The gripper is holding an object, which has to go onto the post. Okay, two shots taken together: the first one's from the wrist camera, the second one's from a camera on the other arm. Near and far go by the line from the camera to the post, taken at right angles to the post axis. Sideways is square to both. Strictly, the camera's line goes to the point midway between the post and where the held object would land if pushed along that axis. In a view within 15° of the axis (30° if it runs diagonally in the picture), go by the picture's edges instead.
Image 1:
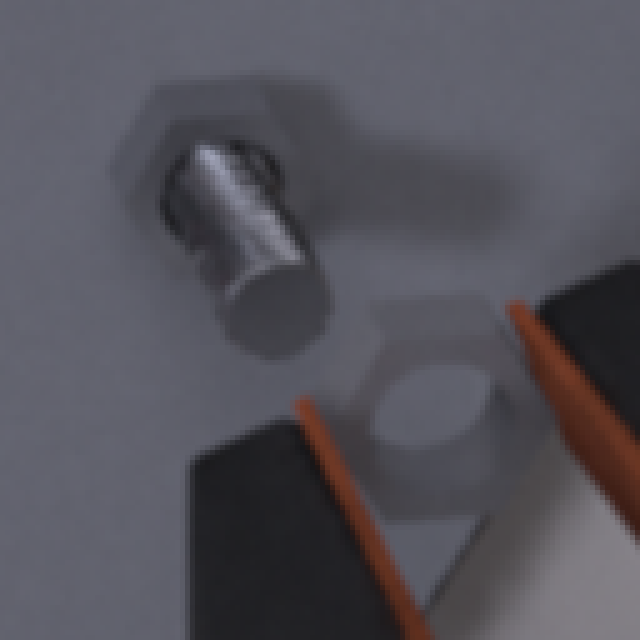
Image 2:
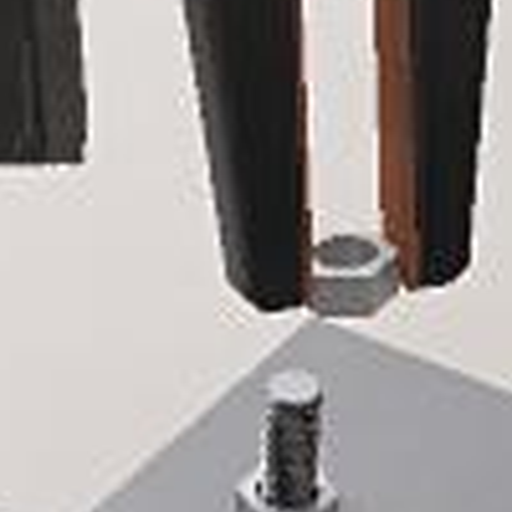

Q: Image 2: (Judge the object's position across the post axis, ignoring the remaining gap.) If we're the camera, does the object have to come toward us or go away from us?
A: toward us

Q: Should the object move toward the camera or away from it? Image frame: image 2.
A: toward

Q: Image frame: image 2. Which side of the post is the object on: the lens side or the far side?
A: the far side

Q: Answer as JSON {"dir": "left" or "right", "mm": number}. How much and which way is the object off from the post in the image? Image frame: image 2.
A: {"dir": "right", "mm": 4.6}

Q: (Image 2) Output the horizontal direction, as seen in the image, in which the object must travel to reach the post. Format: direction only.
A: left

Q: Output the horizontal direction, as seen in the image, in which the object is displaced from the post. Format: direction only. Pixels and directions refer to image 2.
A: right
